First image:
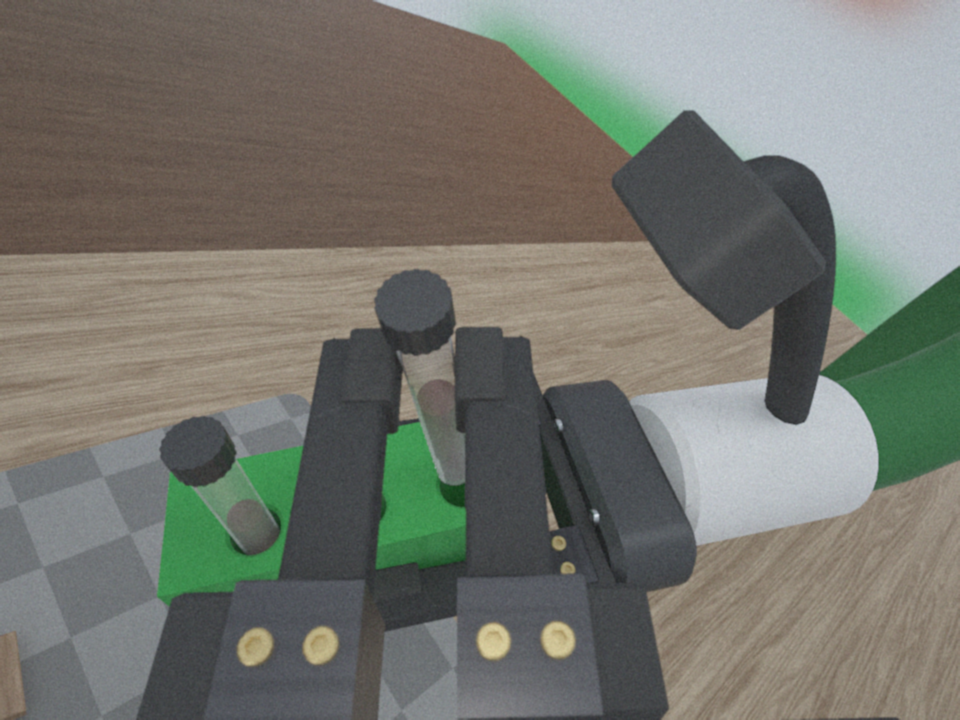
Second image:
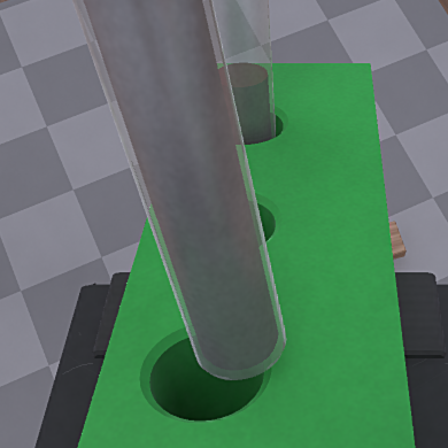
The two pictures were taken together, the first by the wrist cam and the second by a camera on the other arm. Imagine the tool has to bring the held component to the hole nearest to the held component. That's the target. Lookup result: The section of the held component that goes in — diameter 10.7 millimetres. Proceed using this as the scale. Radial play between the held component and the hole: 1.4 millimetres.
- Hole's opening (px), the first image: (463, 483)
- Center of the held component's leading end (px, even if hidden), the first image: (455, 468)
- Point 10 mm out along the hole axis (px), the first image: (462, 466)
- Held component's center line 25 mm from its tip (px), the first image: (446, 432)
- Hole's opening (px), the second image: (206, 369)
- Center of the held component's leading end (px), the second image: (242, 350)
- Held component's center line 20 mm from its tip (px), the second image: (200, 202)
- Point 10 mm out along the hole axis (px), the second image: (194, 308)
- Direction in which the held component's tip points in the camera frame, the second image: [0.13, 0.76, 0.64]
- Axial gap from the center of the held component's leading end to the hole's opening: 2 mm
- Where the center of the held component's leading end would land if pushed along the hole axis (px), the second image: (244, 361)
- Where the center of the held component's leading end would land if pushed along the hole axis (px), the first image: (455, 471)
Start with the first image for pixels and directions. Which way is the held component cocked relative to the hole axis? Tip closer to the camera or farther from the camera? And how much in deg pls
8° farther
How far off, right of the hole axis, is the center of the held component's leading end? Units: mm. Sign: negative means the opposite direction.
-2
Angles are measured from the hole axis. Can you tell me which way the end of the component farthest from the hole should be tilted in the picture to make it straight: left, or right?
Right
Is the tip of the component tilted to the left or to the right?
The tip is tilted to the right.
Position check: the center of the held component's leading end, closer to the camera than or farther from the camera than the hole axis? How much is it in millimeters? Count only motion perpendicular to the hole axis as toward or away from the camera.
4 mm farther
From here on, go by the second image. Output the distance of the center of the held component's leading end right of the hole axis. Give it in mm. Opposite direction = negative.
5
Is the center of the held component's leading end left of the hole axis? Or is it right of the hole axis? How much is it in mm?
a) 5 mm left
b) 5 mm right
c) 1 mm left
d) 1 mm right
b
